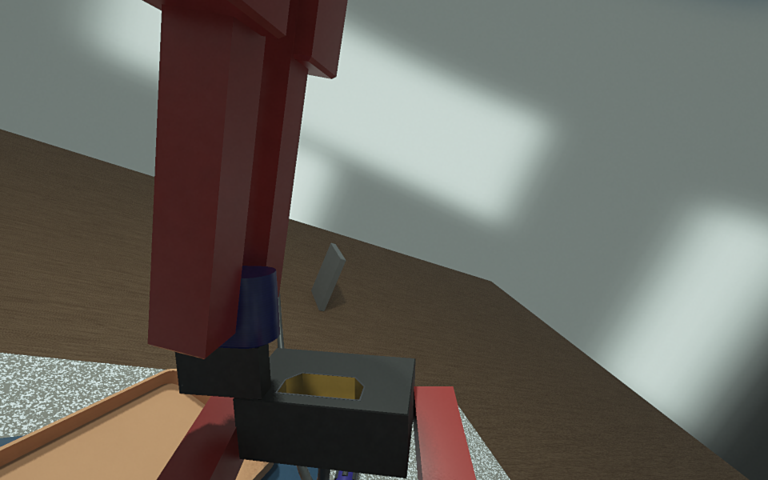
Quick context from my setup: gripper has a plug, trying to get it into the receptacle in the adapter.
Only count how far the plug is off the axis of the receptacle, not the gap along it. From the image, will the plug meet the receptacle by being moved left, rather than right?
No

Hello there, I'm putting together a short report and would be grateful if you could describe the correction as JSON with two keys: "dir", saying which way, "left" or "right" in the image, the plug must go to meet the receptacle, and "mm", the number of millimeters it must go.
{"dir": "right", "mm": 24}

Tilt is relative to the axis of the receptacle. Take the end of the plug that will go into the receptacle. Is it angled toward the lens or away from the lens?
Toward the lens

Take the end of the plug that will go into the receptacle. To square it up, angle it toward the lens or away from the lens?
Away from the lens
